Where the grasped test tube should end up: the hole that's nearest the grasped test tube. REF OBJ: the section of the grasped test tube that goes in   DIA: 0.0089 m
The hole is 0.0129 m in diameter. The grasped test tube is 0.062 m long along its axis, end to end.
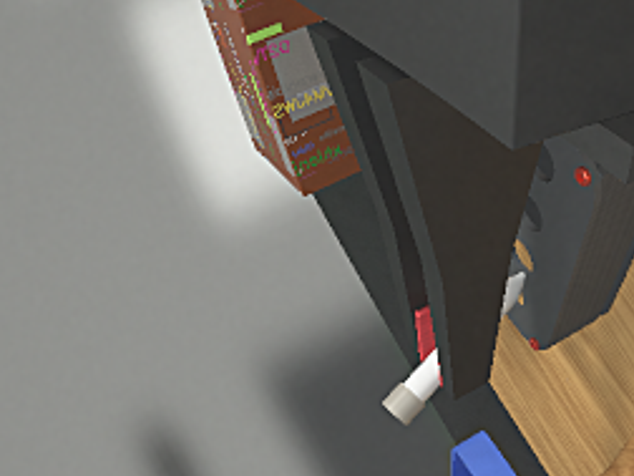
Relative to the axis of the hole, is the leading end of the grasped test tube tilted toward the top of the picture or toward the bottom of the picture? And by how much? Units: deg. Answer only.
18.4° up
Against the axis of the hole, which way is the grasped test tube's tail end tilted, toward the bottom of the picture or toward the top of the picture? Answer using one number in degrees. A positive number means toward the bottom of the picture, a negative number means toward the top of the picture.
18.4
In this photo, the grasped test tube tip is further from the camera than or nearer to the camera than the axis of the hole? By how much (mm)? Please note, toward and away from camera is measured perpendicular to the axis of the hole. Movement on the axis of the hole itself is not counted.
1.3 mm further
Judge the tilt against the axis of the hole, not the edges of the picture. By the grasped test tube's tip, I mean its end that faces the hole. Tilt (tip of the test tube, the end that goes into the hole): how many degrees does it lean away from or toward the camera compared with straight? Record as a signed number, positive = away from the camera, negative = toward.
-7.8°
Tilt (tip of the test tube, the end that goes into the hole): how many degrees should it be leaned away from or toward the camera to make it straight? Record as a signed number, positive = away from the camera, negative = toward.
7.8°
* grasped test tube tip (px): (523, 274)
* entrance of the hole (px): (520, 256)
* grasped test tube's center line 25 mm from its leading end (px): (472, 329)
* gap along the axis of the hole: 1.4 mm
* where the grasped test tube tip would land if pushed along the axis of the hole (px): (527, 273)
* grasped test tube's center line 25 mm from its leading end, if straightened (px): (460, 308)
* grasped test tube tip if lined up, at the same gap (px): (516, 258)
